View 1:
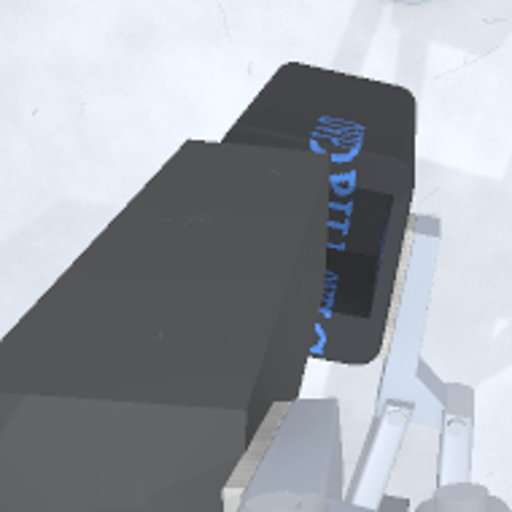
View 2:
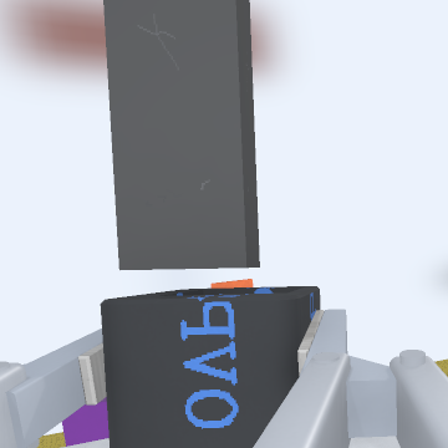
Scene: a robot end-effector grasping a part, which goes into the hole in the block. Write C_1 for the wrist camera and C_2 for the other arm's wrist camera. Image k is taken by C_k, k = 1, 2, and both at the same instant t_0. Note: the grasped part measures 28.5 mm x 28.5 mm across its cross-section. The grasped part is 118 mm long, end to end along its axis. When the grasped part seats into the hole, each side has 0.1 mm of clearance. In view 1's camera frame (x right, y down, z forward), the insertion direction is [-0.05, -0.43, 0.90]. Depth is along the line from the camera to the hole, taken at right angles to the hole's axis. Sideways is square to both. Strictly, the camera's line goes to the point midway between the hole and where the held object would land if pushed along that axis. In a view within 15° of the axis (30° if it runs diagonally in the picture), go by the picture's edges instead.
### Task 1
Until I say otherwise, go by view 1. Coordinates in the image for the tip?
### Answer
[258, 215]
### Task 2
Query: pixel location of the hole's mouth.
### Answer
[315, 245]
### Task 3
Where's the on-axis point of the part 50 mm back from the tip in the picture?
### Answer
[217, 298]
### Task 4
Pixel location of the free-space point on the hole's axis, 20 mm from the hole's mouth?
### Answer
[306, 275]
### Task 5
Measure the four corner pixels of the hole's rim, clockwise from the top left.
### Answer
[258, 166], [394, 195], [369, 319], [240, 293]
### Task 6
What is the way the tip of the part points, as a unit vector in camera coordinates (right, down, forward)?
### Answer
[-0.06, -0.44, 0.90]
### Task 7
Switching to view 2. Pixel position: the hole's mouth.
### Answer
[240, 291]
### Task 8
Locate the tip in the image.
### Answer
[198, 268]
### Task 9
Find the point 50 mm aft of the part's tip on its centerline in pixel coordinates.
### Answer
[189, 74]
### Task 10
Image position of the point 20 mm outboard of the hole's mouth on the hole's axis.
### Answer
[237, 211]
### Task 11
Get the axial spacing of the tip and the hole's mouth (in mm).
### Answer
6 mm
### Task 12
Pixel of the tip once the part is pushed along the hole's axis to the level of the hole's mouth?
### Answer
[199, 290]
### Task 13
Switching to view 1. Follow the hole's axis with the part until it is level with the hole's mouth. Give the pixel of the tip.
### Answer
[262, 207]
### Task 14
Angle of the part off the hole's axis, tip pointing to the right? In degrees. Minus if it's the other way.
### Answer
0
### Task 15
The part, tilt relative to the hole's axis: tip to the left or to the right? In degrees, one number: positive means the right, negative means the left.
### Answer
0
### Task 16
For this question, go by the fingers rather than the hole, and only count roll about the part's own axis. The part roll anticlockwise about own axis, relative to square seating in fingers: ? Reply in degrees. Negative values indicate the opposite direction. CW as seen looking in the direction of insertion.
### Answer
-8
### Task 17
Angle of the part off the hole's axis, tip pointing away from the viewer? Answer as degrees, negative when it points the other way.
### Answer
0
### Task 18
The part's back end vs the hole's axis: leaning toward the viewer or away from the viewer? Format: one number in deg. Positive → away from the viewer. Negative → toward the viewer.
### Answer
0
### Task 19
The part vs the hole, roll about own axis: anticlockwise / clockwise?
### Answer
Anticlockwise
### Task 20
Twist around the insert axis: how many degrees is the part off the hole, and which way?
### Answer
7°, counterclockwise
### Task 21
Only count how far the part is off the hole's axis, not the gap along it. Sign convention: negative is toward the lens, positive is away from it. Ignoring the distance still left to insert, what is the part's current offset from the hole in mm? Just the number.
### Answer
-3
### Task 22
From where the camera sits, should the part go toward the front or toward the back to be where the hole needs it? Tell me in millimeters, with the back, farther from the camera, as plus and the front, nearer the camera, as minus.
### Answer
+3 mm
